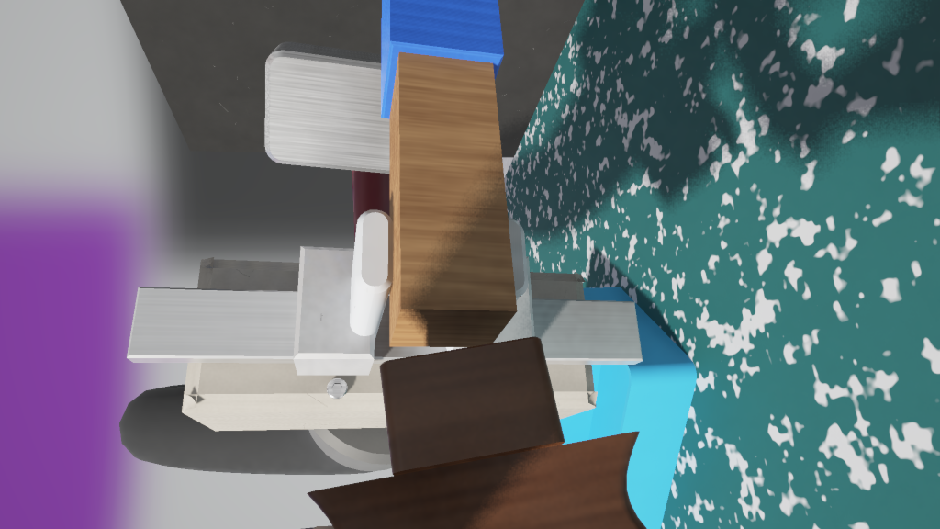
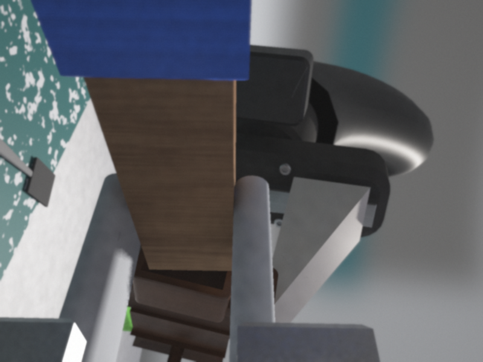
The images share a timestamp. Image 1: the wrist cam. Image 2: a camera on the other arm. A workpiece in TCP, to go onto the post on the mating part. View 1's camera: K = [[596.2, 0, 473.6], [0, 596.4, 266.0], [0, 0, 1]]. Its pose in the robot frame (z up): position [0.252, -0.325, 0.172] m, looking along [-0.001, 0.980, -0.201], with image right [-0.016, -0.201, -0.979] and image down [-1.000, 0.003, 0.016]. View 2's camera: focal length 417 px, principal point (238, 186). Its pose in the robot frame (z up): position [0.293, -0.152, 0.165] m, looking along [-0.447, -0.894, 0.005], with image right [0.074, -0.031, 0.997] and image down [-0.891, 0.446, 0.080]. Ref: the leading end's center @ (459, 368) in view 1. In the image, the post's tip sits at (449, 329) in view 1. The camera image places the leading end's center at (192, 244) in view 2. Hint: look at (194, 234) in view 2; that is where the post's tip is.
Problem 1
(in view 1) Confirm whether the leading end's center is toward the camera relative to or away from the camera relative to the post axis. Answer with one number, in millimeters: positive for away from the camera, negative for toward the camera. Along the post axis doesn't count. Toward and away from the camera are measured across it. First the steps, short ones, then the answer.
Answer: View 1: leading end at (459, 368), post at (449, 329)
View 2: leading end at (192, 244), post at (194, 234)
Let g be the gap along the axis, d the offset away from view 1's camera, and s the offset to the right in view 1
s ≈ 1.3 mm
In view 1 it looks 6.0 mm out along the axis: 0.94 g + 0.33 d = 6.0
In view 2 it looks 2.3 mm out along the axis: 0.53 g + 0.78 d - 0.33 s = 2.3
Solving: g = 6.8 mm, d = -1.1 mm
So: -1.1
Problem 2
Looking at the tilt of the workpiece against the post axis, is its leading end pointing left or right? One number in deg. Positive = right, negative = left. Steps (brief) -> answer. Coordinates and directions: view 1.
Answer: Leading end at (459, 368)
20 mm back along its center line: (483, 505)
If it were straight, that would be at (466, 507)
The difference has a component of 17.0 px right
At about 7.1 px/mm, that's 17.0 / 7.1 = 2.4 mm
Its rear end leans asin(2.4 / 20) = 7° that way, so its leading end points left
So: -7
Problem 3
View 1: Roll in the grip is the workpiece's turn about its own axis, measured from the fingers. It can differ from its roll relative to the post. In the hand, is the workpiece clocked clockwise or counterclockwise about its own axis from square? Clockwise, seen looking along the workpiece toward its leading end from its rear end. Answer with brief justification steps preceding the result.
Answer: Across its leading end, its midline runs from (385, 381) to (531, 356)
Square in the fingers, that would run from (386, 381) to (531, 355)
So it's rolled about 2° clockwise
So: clockwise
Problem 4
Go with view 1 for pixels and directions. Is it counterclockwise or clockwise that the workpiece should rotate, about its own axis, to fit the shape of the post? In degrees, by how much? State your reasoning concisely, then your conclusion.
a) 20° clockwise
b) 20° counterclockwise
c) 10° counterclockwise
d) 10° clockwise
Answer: Across its leading end, its midline runs from (385, 381) to (531, 356)
Matched to the post, that would run from (385, 377) to (528, 360)
So it's rolled about 10° counterclockwise
So: d
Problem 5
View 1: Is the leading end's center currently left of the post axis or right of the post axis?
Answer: right
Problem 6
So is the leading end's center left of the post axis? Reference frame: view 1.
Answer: no
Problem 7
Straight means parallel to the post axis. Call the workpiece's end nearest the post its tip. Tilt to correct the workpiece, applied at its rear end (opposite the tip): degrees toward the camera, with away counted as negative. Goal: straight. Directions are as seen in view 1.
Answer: 2°
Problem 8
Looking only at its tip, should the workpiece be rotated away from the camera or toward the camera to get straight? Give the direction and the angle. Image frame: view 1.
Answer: Away from the camera, 2°
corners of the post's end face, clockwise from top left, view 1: (400, 308), (517, 311), (489, 347), (389, 346)
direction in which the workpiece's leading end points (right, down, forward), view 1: [-0.18, -0.90, 0.39]
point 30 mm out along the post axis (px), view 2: (202, 290)
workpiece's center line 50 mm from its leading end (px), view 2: (185, 320)
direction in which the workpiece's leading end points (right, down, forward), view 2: [0.13, -0.61, -0.78]
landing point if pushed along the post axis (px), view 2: (190, 229)
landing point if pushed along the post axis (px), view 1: (457, 327)
